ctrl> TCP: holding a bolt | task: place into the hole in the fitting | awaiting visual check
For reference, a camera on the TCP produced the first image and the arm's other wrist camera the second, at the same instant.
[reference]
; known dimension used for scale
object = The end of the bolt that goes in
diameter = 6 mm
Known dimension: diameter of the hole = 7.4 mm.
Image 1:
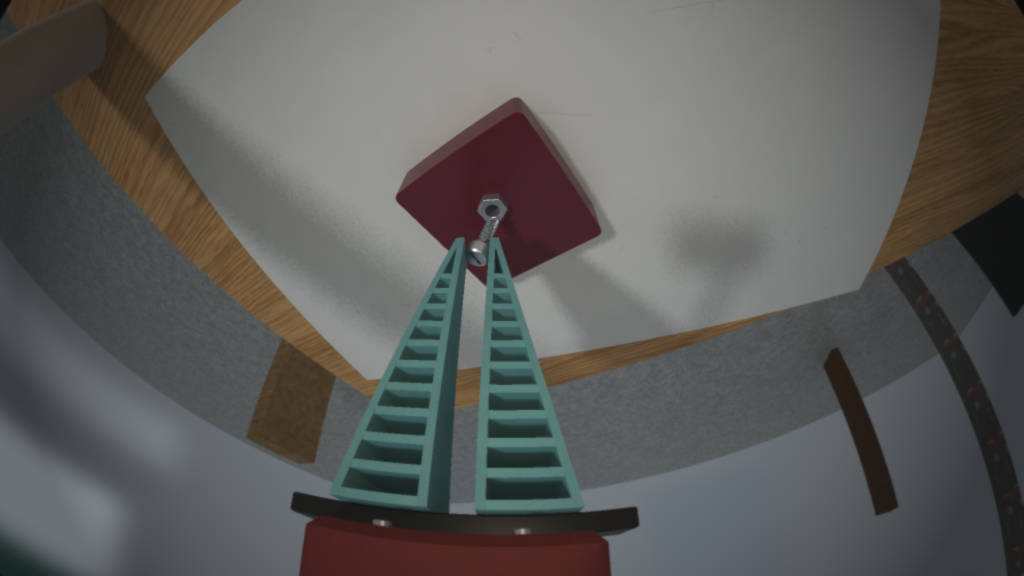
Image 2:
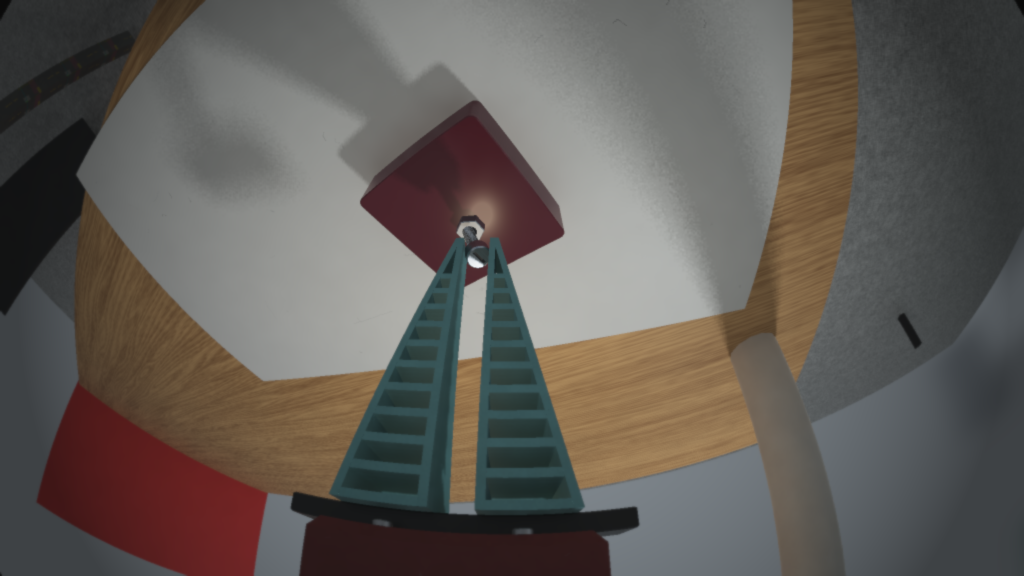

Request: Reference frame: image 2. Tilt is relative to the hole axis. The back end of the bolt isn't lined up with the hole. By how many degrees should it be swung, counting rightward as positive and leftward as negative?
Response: -15°
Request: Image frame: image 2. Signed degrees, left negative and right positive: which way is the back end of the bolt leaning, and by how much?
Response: +15°
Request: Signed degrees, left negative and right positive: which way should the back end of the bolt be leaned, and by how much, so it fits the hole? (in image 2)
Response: -15°
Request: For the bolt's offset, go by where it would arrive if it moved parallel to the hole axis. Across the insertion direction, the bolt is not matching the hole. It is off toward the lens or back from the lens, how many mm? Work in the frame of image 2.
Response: Toward the lens, 3.2 mm.
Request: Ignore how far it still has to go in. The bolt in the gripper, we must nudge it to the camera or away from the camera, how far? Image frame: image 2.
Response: Away from the camera, 3.2 mm.
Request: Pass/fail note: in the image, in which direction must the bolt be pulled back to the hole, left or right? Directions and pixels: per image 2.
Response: Right
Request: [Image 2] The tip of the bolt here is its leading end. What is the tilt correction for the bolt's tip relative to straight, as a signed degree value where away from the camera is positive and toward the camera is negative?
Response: -11°
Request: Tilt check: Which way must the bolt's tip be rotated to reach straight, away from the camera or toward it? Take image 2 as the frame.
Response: The tip must be rotated 11° toward the camera.
